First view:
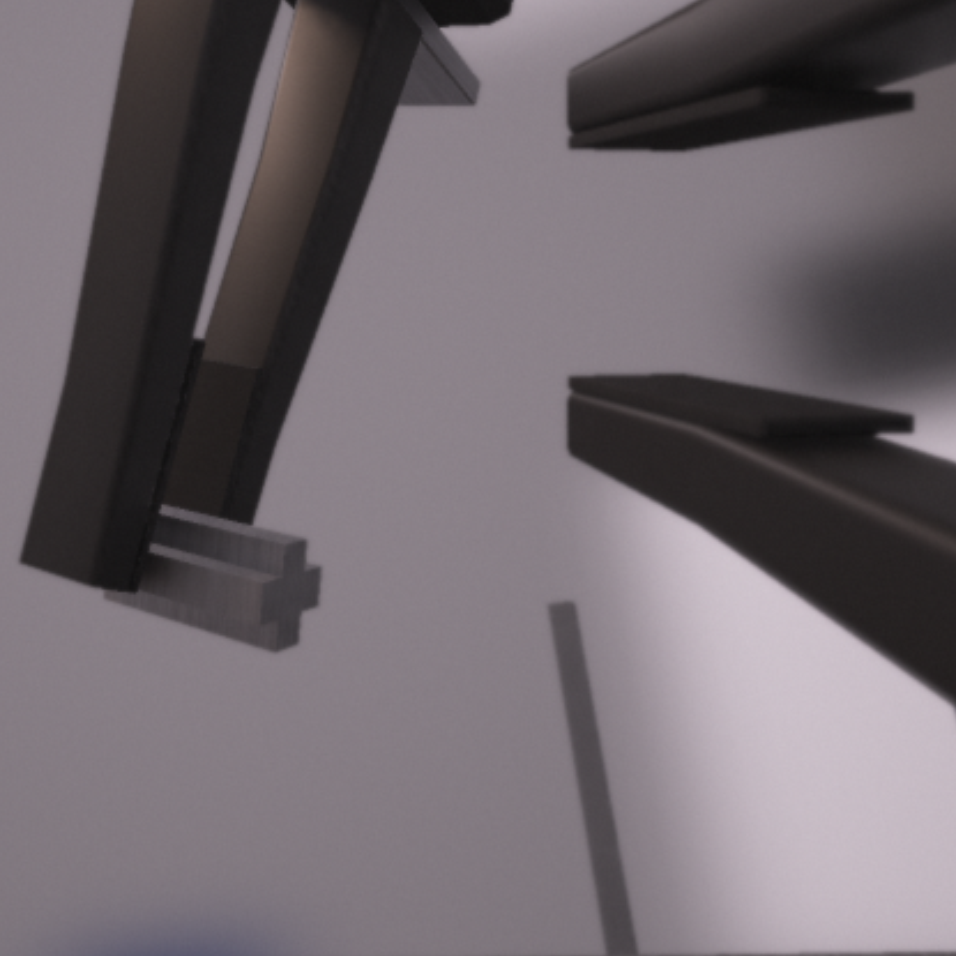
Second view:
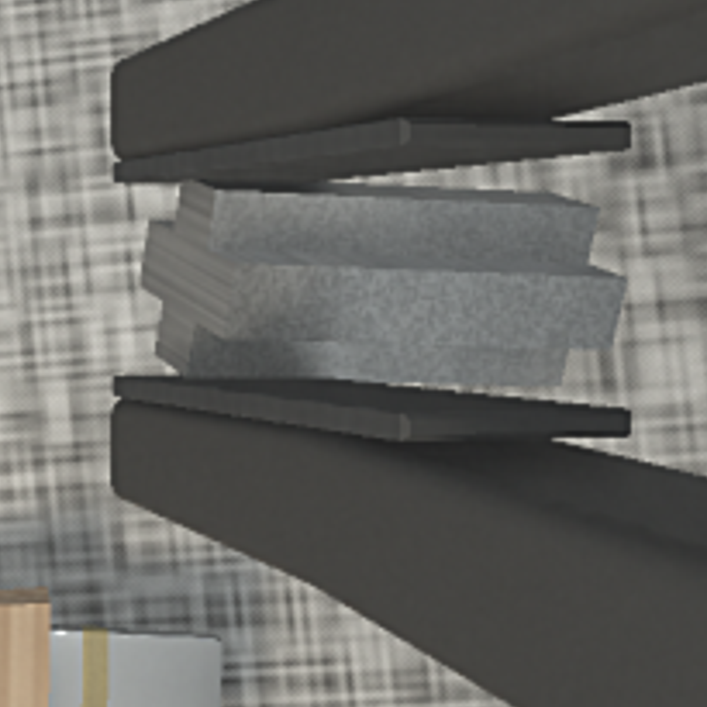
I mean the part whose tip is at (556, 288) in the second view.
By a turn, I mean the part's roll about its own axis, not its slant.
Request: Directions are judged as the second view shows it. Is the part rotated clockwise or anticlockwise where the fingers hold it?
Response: clockwise
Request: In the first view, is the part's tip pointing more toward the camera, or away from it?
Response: toward
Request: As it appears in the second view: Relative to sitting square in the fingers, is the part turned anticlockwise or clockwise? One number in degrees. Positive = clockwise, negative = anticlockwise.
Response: 15
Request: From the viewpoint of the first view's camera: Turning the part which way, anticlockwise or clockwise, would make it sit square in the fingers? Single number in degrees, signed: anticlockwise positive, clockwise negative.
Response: -15
